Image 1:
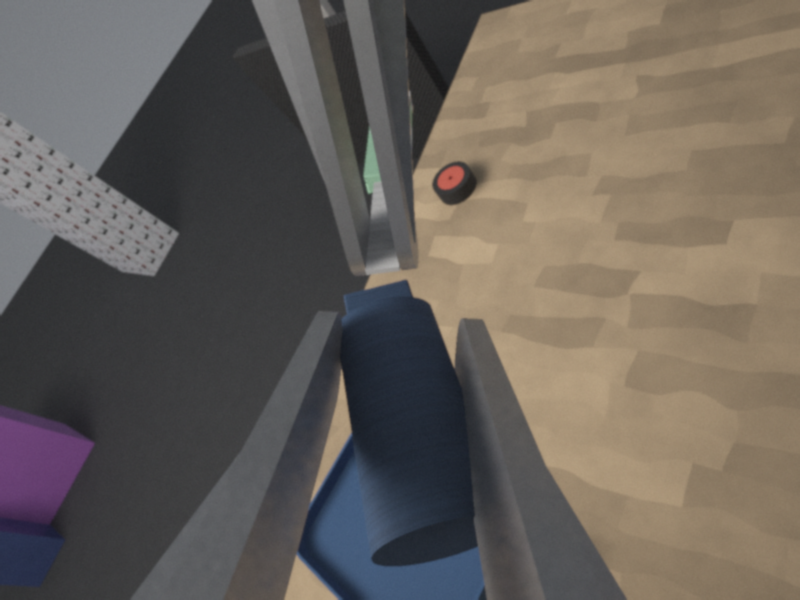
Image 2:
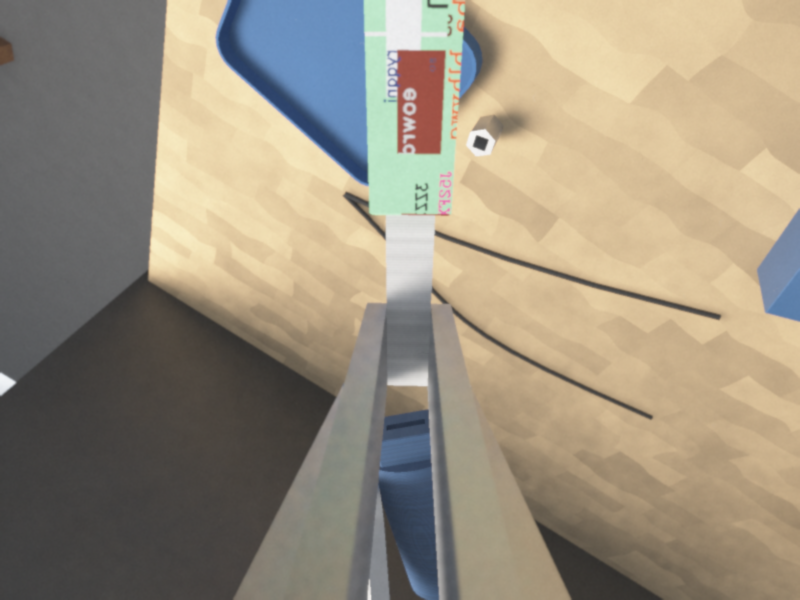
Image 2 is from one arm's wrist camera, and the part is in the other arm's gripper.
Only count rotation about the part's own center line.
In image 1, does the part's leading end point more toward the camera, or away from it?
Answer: Away

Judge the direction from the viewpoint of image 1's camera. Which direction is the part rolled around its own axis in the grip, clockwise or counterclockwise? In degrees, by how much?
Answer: 11° counterclockwise
